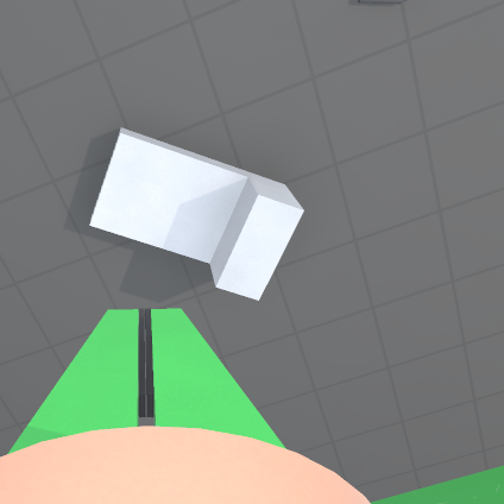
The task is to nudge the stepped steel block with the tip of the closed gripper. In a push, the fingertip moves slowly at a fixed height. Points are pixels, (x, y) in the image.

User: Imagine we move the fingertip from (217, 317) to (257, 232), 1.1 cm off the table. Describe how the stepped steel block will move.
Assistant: It slides, and turns counterclockwise by about 30° (seen from above).

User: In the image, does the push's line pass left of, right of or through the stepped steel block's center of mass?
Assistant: Right of it
